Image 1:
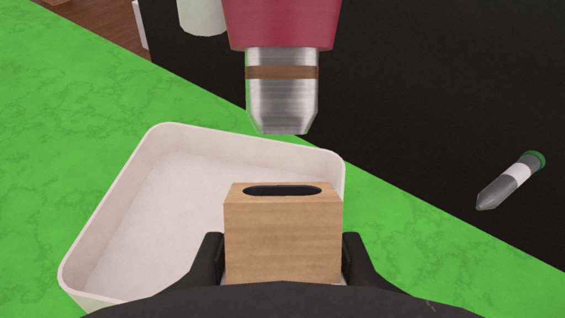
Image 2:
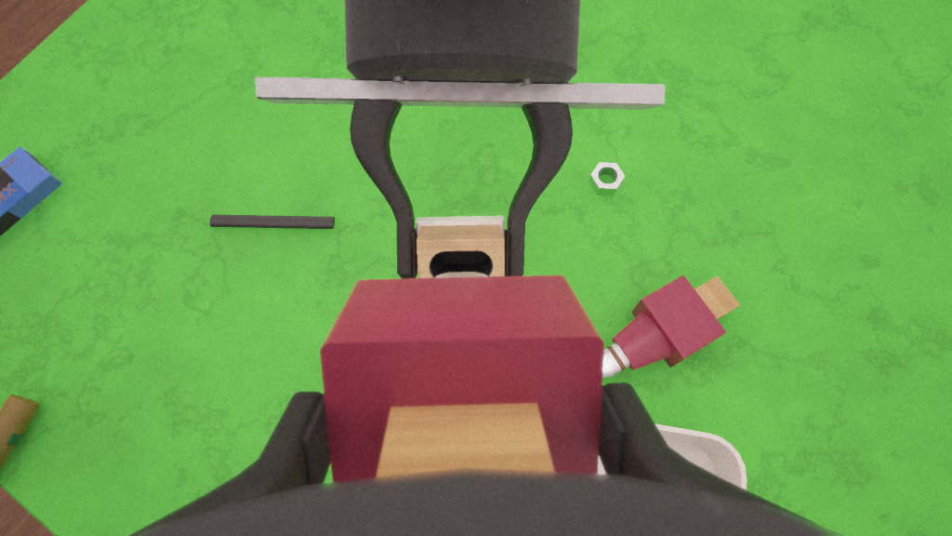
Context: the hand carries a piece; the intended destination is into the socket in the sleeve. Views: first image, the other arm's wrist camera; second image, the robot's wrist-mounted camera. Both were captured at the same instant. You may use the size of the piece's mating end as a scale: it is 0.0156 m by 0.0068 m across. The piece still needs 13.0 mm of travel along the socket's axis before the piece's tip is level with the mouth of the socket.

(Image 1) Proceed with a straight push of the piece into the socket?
Yes. It's lined up and straight, so push it straight in.
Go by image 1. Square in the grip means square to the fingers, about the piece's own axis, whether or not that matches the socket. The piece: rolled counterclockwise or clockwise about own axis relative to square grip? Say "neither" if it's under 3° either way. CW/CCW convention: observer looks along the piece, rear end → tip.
neither
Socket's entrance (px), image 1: [282, 190]
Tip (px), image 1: [282, 133]
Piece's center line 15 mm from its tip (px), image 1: [281, 63]
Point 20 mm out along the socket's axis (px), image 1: [281, 101]
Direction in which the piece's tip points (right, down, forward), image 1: [0.00, 0.98, 0.18]
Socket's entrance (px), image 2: [461, 266]
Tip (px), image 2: [461, 280]
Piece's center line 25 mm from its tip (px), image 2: [462, 314]
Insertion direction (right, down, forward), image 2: [-0.03, -0.28, 0.96]
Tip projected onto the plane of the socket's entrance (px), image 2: [461, 266]
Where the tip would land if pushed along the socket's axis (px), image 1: [282, 190]
